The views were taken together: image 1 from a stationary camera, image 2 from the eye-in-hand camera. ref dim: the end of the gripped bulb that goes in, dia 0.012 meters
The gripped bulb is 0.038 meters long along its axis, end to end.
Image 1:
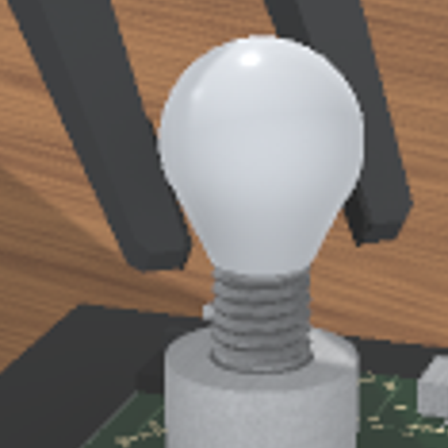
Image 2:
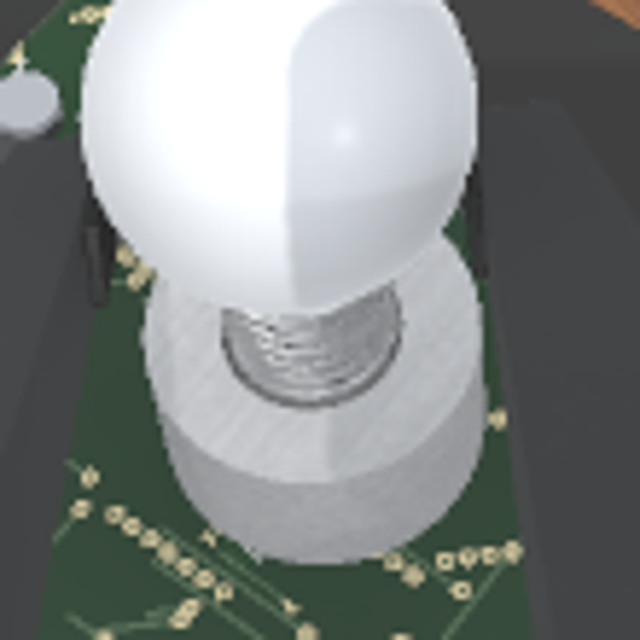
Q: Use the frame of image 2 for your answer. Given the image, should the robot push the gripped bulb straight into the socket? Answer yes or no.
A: Yes. It's lined up and straight, so guide it straight in.

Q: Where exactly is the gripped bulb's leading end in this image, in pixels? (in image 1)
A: [261, 354]

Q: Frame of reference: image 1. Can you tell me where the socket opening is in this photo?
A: [261, 355]

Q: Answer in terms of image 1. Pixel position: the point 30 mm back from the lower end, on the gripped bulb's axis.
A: [261, 110]

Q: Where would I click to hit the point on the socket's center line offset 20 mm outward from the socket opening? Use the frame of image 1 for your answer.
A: [261, 194]

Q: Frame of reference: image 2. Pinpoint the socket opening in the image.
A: [311, 326]

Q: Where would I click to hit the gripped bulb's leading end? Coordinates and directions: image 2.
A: [311, 325]

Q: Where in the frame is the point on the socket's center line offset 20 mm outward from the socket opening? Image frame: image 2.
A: [287, 171]

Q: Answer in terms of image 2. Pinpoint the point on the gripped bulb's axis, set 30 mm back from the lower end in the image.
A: [273, 80]

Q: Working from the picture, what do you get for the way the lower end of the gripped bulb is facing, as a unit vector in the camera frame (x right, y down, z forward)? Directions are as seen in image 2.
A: [0.10, 0.60, 0.80]

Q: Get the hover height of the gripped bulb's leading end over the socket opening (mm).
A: 0.2 mm

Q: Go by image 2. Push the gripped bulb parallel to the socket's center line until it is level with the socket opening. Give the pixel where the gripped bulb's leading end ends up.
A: [311, 326]

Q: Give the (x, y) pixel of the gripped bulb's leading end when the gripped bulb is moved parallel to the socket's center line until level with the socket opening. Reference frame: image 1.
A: [261, 355]
